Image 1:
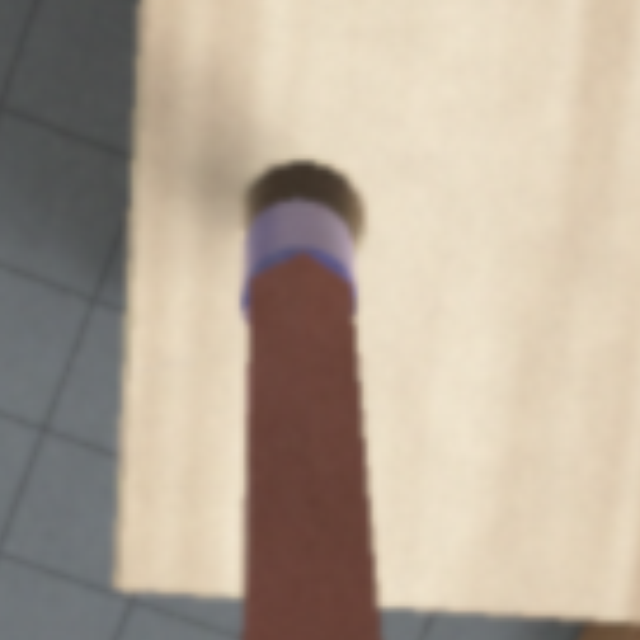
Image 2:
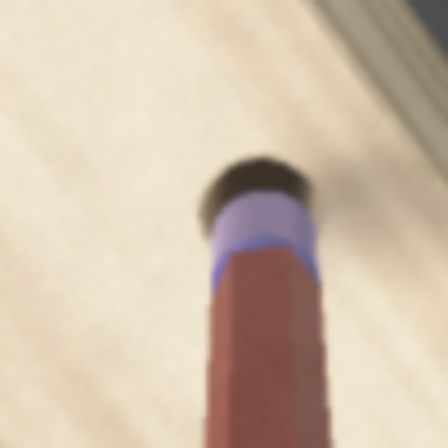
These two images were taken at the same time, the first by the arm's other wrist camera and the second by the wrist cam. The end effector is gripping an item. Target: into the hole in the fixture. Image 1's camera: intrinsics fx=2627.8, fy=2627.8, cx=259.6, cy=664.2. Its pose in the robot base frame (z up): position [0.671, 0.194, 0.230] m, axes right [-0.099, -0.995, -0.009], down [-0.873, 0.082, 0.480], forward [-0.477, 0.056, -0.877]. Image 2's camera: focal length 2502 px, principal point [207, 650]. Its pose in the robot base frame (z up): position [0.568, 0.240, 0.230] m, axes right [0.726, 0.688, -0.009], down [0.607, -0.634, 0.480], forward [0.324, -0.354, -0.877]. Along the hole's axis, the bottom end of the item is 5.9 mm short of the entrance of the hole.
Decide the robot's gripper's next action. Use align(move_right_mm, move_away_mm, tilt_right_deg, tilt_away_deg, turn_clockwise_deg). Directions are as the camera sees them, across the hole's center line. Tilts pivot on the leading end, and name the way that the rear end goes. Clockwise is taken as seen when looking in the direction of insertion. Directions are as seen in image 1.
align(0.3, -0.1, 0, 0, 0)
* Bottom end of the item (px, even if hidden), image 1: [297, 249]
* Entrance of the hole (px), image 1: [301, 220]
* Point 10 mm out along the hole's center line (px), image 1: [302, 270]
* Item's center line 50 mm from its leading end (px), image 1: [308, 587]
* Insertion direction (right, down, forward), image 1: [0.01, -0.48, 0.88]
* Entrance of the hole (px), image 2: [261, 214]
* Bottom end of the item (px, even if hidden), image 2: [264, 238]
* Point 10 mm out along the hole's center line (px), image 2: [262, 262]
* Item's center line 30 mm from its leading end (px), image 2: [267, 408]
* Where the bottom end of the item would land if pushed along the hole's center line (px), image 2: [264, 211]
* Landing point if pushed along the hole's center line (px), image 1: [297, 220]
